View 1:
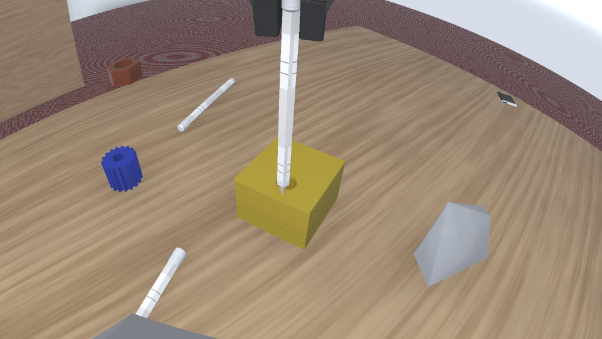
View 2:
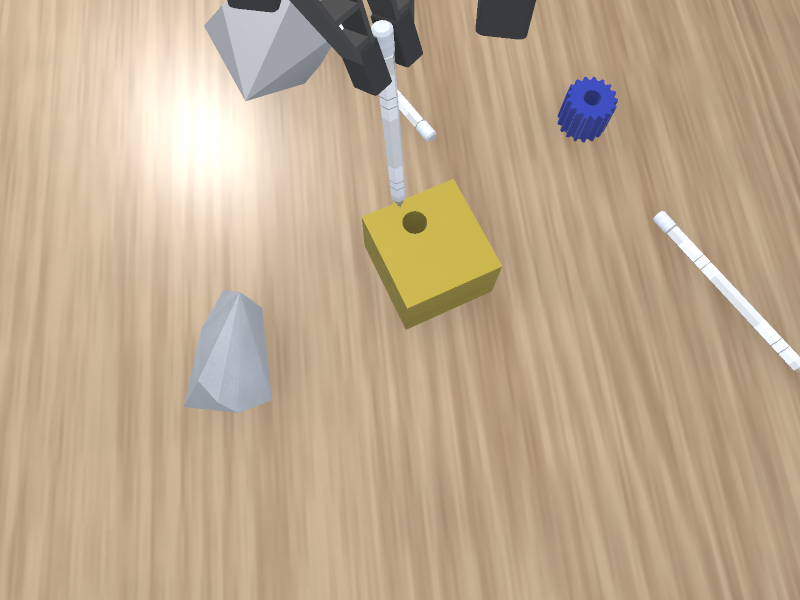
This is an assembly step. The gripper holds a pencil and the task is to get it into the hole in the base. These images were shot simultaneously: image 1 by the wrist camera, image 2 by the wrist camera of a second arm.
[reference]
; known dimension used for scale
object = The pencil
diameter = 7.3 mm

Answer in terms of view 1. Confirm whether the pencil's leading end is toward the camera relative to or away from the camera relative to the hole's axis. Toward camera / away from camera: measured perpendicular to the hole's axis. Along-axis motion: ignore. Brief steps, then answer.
View 1: leading end at [282, 194], hole at [286, 182]
View 2: leading end at [399, 206], hole at [414, 222]
Let g be the gap along the axis, d the offset away from view 1's camera, and s the offset to the right in view 1
s ≈ -1.8 mm
In view 1 it looks -6.4 mm out along the axis: 0.73 g + 0.69 d = -6.4
In view 2 it looks 6.9 mm out along the axis: 0.44 g - 0.49 d - 0.75 s = 6.9
Solving: g = 1.0 mm, d = -10.4 mm
Answer: Toward
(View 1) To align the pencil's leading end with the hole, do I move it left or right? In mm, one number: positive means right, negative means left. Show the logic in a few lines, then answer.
Leading end at [282, 194], hole at [286, 182]
Gap along the axis ≈ 1.0 mm
Pushed straight in, it lands at [282, 195]
Its miss has a component of 3.1 px left
Scale that way ≈ 1.77 px/mm
Offset = 3.1 / 1.77 = 1.8 mm
Answer: 1.8
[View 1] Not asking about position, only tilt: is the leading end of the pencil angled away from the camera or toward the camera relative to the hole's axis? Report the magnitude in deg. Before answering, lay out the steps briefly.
If it were straight, the pencil would be seen about 45° from end-on
It's seen about 39° from end-on
Its top leans 45 - 39 = 6° toward the camera, so its leading end points away from the camera
Answer: Away, 6 deg
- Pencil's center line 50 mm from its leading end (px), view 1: [285, 121]
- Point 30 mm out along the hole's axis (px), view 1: [289, 140]
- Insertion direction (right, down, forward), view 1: [-0.08, 0.75, 0.66]
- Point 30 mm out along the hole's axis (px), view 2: [417, 192]
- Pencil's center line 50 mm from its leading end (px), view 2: [393, 143]
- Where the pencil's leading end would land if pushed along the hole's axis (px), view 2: [399, 207]
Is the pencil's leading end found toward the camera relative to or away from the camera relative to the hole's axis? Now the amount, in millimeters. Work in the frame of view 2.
Away, 7.4 mm
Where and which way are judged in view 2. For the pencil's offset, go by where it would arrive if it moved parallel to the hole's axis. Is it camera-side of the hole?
No.
